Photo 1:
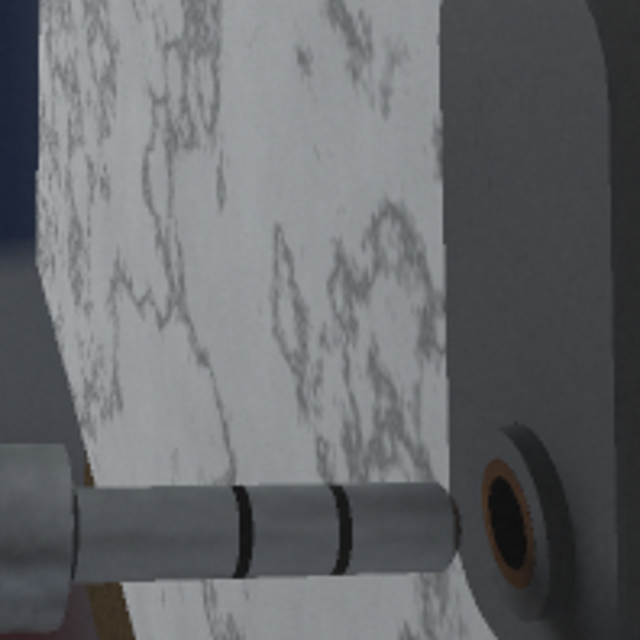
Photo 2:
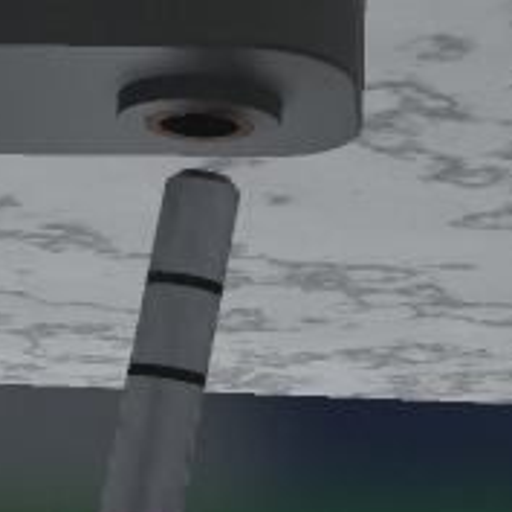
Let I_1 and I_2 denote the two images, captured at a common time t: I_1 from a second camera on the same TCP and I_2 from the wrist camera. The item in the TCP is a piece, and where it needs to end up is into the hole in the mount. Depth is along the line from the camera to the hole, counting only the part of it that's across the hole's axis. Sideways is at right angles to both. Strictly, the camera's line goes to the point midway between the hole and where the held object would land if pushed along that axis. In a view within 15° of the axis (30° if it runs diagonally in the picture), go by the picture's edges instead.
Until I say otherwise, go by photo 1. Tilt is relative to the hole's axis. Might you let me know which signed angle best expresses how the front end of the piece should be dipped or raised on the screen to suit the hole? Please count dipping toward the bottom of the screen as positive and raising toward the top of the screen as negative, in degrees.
-7°
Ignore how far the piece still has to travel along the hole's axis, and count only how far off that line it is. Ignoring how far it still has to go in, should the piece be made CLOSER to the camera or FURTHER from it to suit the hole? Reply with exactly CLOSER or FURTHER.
CLOSER
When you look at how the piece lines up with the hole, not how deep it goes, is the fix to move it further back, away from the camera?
No
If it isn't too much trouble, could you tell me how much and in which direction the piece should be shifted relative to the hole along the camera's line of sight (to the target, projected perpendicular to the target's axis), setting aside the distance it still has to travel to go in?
1.9 mm toward the camera
